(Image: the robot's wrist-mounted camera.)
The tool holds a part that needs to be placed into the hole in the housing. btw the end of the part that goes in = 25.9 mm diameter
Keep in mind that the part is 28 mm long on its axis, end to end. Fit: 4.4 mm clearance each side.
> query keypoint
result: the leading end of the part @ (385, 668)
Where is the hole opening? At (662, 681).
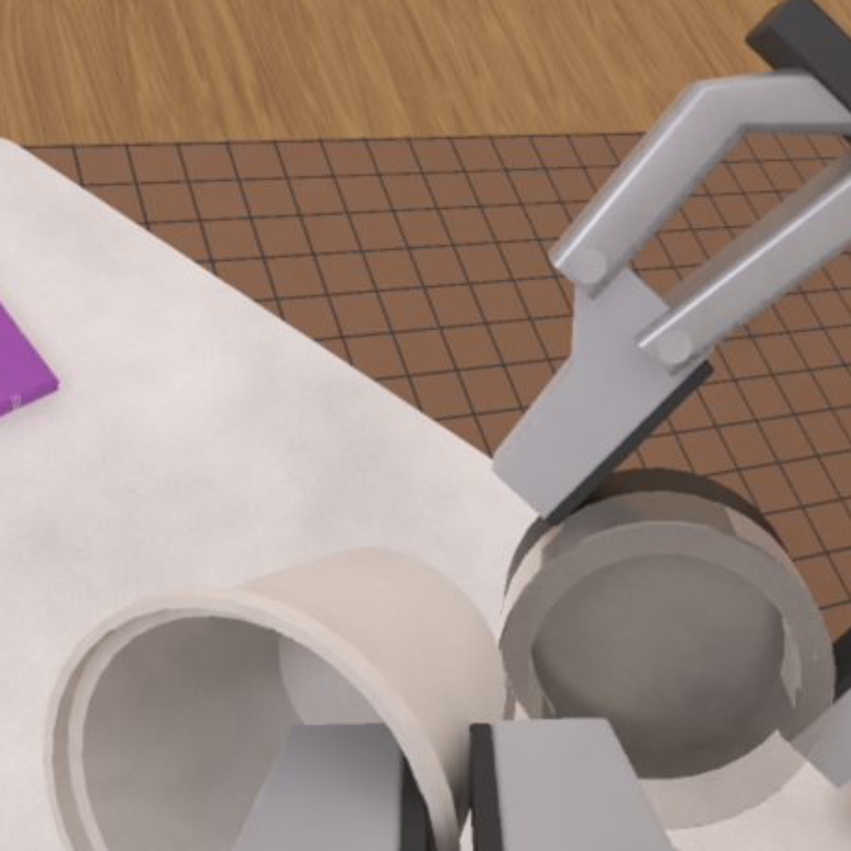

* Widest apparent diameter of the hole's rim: 273 px
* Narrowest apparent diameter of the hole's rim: 247 px
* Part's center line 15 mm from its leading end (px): (313, 739)
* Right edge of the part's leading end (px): (505, 694)
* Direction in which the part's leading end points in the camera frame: [0.39, -0.21, 0.90]
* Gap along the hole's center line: 32.1 mm
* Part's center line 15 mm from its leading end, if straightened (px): (361, 744)
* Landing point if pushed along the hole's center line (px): (422, 555)
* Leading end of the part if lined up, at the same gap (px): (689, 826)
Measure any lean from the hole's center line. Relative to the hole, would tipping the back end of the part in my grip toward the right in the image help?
Yes
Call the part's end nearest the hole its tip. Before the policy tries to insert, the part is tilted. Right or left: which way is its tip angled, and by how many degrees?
Right, 17 degrees
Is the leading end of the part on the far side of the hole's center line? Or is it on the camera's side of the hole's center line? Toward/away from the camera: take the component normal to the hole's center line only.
Camera's side
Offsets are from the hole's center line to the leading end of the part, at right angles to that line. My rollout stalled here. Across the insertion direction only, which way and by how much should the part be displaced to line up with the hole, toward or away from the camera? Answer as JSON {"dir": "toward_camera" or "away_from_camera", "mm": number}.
{"dir": "away_from_camera", "mm": 15.3}
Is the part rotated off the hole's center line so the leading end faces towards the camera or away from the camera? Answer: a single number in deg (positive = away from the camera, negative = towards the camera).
-1
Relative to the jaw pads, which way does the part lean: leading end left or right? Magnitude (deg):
23° right
